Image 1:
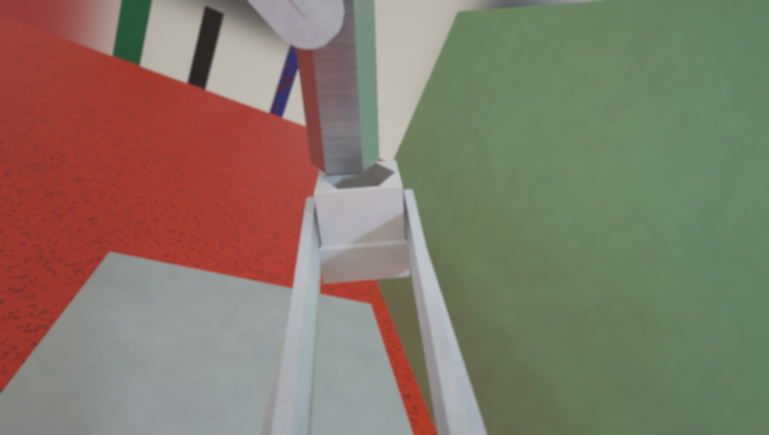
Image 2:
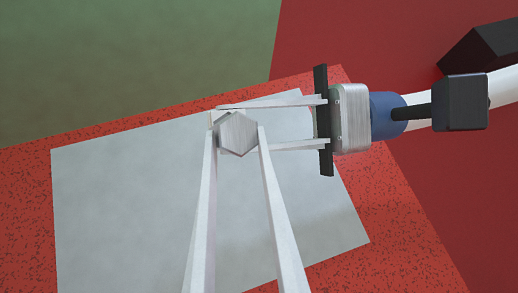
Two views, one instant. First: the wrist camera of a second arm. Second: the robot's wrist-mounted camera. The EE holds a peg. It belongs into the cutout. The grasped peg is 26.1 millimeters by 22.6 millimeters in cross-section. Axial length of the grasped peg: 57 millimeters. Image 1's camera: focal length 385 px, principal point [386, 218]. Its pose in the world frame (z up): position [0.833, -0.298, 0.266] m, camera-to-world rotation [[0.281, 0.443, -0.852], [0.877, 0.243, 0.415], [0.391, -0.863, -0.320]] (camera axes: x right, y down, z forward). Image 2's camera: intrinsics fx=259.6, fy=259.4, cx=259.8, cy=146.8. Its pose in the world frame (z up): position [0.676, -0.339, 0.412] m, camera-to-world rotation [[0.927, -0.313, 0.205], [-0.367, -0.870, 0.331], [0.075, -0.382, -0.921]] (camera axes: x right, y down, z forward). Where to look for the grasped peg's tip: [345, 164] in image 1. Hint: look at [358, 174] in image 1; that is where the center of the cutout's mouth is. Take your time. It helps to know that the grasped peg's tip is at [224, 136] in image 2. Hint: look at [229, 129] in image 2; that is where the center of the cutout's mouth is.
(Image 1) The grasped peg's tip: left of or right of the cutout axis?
Left

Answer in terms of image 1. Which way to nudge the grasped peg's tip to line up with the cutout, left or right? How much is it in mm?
Right, 4 mm

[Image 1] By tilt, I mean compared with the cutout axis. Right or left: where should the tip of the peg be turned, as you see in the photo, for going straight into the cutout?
right

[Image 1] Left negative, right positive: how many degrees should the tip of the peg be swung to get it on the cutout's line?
2°

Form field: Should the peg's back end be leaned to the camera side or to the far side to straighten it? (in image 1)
The back end should be leaned 3° to the far side.

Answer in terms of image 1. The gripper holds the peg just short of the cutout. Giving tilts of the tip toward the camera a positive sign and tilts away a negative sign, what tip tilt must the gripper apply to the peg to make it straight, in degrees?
+3°

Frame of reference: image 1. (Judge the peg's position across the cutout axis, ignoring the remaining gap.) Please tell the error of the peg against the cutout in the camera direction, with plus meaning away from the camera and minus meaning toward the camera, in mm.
+5 mm

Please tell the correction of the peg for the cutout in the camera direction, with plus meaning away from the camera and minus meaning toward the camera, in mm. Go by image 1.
-5 mm
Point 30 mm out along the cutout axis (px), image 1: [350, 91]
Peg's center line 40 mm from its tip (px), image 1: [336, 50]
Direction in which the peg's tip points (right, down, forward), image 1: [0.02, 0.86, 0.51]
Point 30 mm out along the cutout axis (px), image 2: [235, 129]
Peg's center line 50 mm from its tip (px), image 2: [236, 134]
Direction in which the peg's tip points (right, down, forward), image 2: [-0.28, -0.02, 0.96]
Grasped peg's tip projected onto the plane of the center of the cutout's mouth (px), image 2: [224, 136]
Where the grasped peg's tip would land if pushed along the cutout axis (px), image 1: [346, 170]
